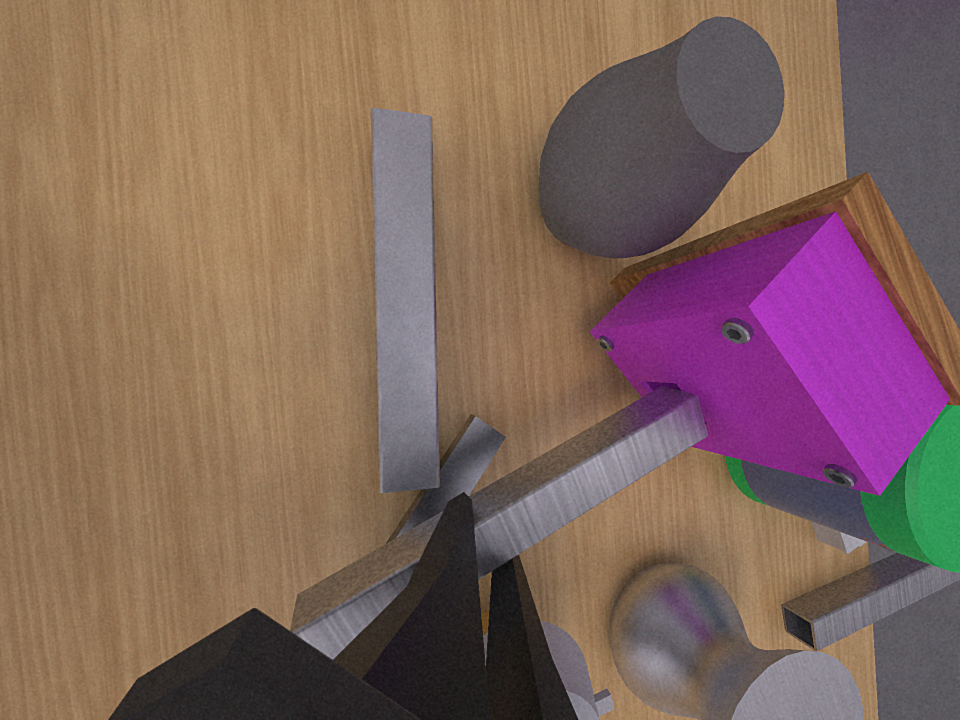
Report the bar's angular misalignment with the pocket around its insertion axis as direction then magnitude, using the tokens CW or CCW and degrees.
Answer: CW 8
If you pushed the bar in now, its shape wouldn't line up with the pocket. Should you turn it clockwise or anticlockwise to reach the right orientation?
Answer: Turn it anticlockwise.
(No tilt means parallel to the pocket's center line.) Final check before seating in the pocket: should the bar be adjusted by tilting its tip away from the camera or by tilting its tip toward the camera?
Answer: It should be adjusted by tilting its tip 9° toward the camera.
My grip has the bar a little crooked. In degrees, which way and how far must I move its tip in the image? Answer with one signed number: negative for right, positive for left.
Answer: 14°
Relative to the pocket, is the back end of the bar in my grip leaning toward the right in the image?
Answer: No
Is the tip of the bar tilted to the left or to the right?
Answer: The tip is tilted to the right.
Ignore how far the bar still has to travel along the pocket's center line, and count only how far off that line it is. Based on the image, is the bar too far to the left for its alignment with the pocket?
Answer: No
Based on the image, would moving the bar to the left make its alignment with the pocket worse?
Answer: No
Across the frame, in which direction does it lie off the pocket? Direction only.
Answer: right
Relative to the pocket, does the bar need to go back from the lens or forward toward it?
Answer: Back from the lens, 6.1 mm.
